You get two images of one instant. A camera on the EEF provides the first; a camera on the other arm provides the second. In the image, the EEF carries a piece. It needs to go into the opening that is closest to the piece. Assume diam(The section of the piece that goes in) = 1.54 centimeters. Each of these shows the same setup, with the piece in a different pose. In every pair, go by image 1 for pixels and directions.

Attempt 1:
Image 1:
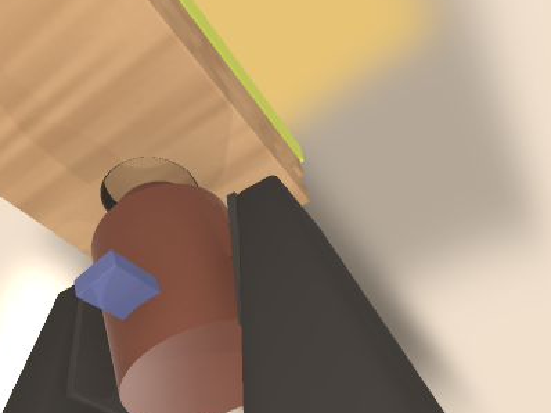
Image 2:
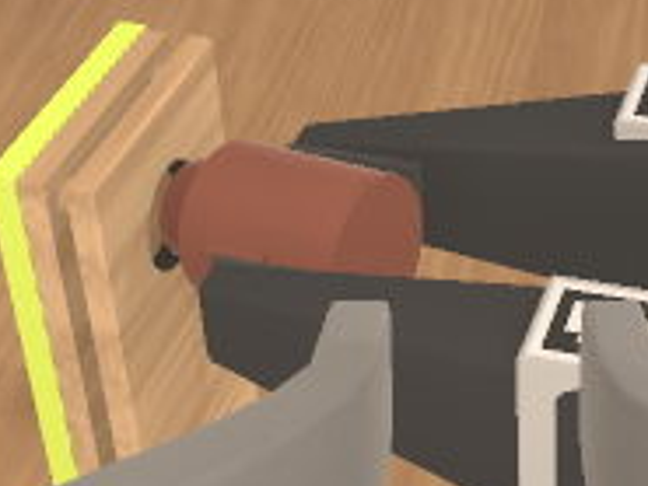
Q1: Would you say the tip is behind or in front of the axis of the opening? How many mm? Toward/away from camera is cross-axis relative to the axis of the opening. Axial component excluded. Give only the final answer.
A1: Behind, 2 mm
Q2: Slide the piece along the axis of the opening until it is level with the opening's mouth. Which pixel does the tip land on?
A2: [154, 203]

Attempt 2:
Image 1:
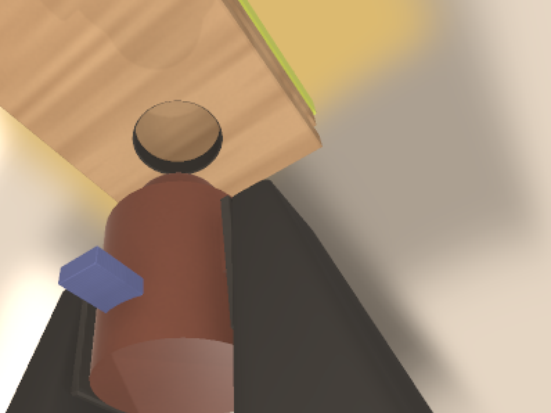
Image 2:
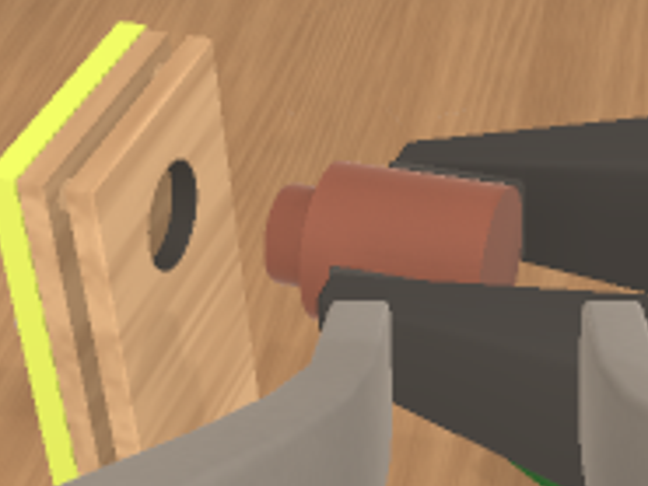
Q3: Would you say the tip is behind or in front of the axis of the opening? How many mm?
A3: 0 mm
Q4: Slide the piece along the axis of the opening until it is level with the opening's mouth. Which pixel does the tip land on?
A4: [177, 140]

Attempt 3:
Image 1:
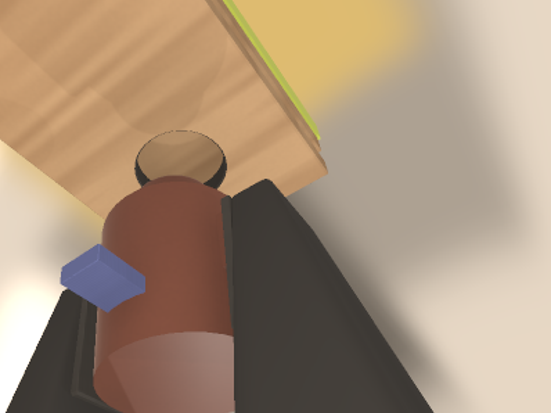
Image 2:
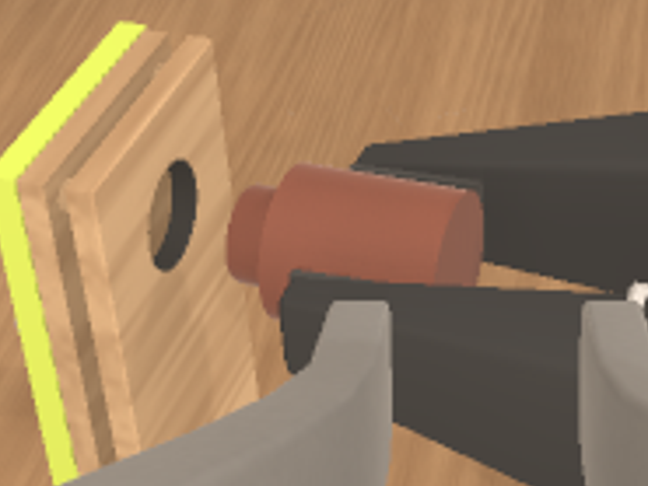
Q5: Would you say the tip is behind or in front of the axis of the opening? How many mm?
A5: In front, 1 mm
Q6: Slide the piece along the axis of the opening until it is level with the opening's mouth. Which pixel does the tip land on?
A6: [172, 166]

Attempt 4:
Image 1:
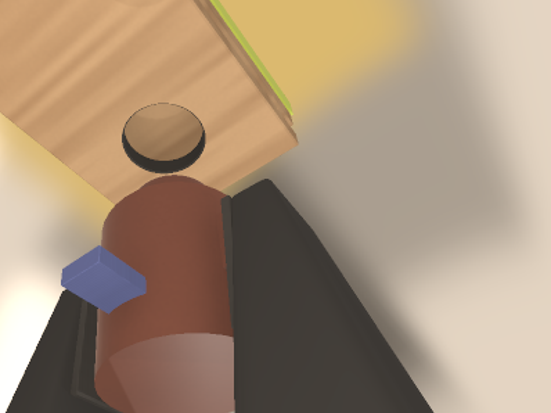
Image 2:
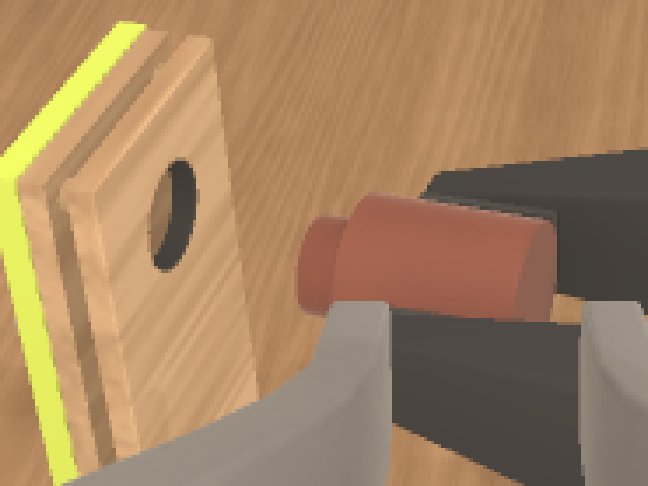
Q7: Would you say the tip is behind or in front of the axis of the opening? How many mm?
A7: In front, 4 mm
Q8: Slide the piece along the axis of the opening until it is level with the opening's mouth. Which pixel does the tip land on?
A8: [170, 125]

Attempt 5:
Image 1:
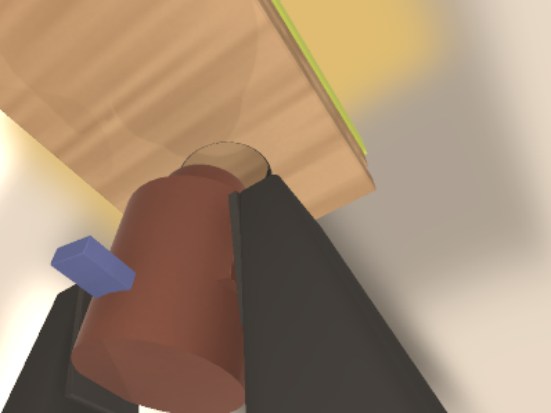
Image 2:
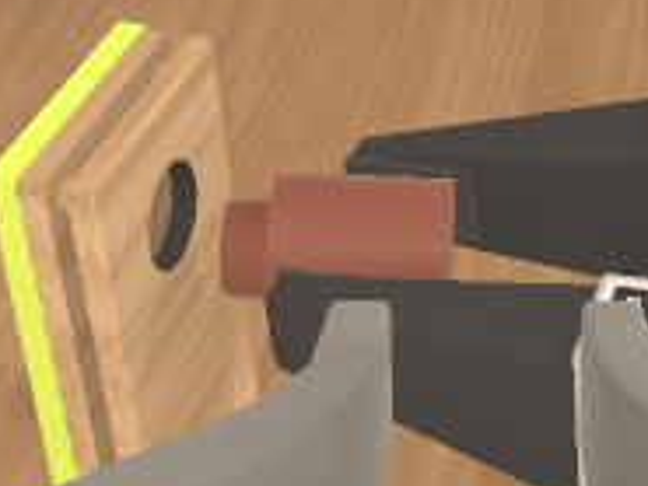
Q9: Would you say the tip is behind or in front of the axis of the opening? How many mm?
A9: In front, 4 mm
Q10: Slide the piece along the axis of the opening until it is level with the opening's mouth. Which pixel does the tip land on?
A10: [206, 165]

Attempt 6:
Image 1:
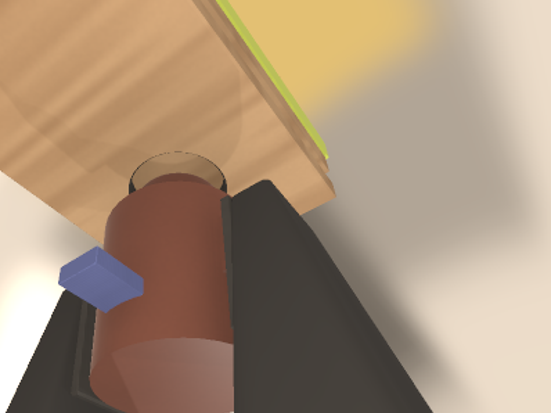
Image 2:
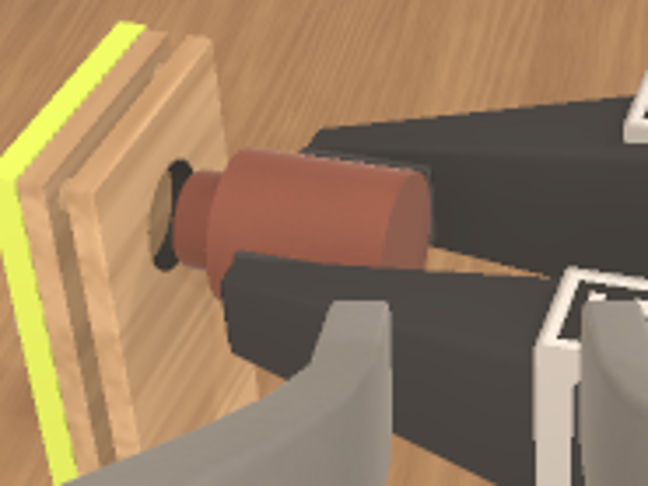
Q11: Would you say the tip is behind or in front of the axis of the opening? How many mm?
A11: 0 mm
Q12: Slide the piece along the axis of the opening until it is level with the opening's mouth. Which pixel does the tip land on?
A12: [178, 192]
